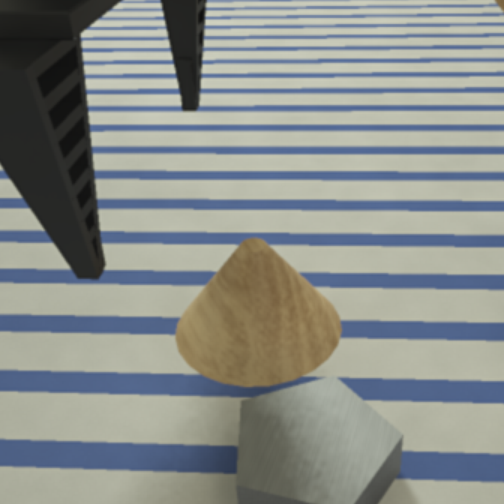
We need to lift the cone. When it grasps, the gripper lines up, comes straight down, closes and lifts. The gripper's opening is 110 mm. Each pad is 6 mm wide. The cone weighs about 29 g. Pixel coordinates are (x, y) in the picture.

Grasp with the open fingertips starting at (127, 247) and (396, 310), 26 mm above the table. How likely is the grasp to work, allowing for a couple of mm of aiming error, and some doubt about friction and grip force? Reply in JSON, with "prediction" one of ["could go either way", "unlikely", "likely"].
{"prediction": "could go either way"}
